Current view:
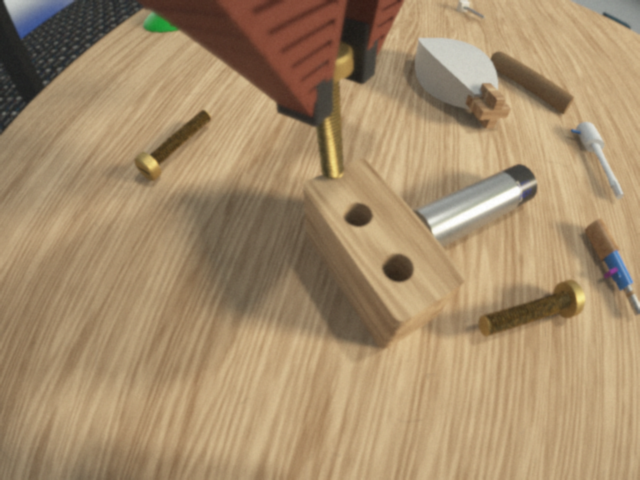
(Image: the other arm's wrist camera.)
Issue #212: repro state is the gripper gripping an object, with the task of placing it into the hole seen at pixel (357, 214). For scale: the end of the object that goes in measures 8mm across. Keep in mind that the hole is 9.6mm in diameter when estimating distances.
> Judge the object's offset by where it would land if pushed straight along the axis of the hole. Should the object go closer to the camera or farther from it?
Closer
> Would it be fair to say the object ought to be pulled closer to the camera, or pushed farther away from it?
pulled
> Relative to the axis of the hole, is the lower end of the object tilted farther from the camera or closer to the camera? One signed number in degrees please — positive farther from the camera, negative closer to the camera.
2
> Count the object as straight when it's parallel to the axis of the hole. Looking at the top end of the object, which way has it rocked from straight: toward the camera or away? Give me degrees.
Toward the camera, 2°
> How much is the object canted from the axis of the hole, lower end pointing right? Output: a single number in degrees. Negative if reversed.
4
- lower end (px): [332, 171]
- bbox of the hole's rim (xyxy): [342, 202, 372, 226]
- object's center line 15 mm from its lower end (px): [329, 139]
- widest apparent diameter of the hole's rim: 30 px
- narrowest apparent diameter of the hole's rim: 24 px
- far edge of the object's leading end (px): [333, 163]
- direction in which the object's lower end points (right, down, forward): [0.08, 0.51, 0.85]
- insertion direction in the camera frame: [0.01, 0.53, 0.85]
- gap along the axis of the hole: 1.2 mm
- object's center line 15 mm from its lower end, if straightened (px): [333, 138]
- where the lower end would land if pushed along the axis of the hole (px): [332, 174]
